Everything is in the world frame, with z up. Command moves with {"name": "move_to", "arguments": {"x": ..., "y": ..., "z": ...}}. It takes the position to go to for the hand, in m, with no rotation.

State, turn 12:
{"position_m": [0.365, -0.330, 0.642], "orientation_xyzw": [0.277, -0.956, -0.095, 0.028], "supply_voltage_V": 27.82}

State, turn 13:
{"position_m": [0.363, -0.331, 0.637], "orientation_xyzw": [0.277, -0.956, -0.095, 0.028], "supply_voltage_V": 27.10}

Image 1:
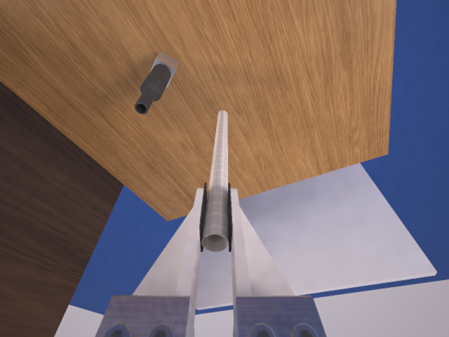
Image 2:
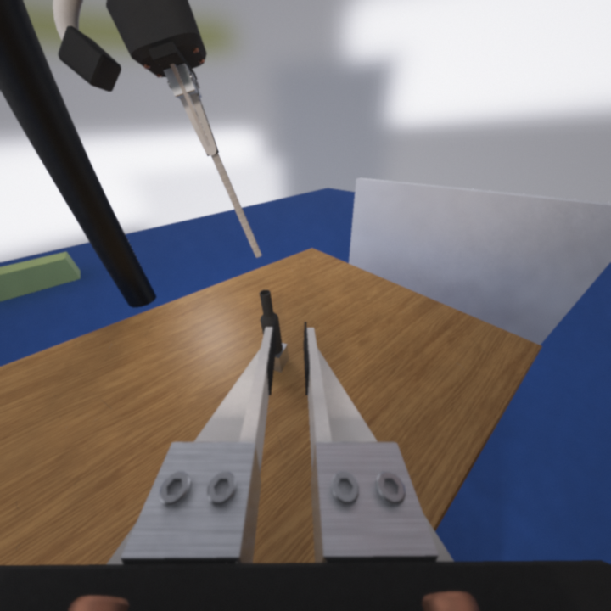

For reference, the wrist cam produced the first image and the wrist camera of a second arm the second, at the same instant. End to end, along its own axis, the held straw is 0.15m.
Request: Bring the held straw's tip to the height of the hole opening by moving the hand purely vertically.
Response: {"name": "move_to", "arguments": {"x": 0.363, "y": -0.331, "z": 0.626}}
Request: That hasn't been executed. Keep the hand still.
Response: {"name": "move_to", "arguments": {"x": 0.363, "y": -0.331, "z": 0.637}}
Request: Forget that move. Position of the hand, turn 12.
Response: [0.365, -0.330, 0.642]
